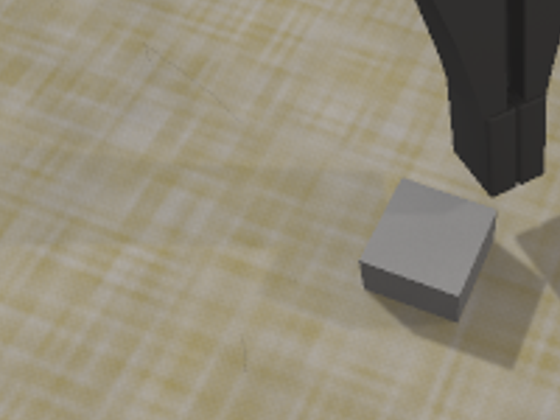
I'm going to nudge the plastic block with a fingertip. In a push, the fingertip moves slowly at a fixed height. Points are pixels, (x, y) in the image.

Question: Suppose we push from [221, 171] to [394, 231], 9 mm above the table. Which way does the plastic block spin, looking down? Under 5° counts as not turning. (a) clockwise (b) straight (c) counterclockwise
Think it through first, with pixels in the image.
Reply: In the image, it goes mostly right.
The center of mass is at [429, 249]. Projected to the push's height, it's at [429, 244].
The push's line passes through the center of mass.
Pushing right, through the center of mass, slides it with almost no turn.
Answer: b
